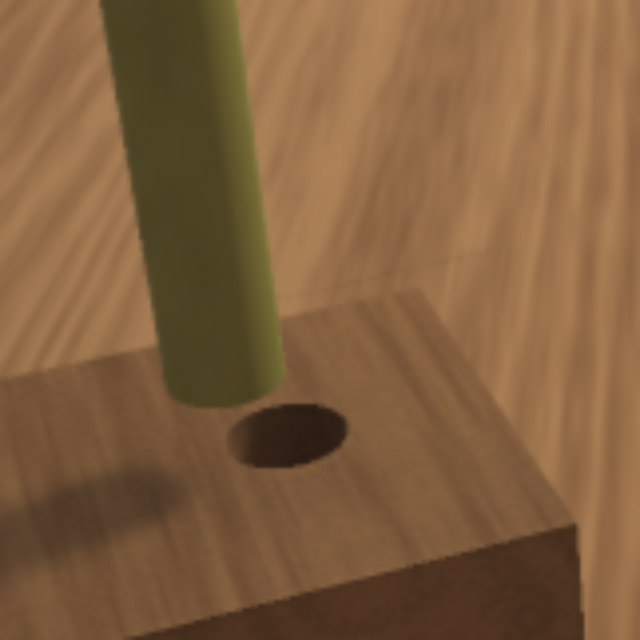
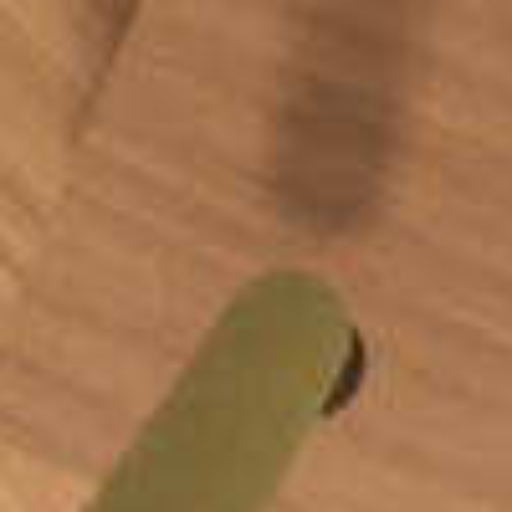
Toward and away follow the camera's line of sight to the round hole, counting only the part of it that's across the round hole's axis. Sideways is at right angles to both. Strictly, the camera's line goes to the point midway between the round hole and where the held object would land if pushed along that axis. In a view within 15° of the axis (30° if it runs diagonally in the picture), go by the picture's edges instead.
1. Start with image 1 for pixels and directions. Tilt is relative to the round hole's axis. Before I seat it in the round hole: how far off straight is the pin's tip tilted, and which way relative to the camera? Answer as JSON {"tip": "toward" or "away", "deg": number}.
{"tip": "away", "deg": 2}
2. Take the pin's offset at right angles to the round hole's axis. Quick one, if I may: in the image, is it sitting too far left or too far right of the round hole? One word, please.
left
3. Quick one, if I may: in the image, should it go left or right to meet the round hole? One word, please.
right
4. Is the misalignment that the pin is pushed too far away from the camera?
No
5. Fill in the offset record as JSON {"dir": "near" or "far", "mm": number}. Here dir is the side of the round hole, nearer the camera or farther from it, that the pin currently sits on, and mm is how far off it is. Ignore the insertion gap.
{"dir": "near", "mm": 2.5}
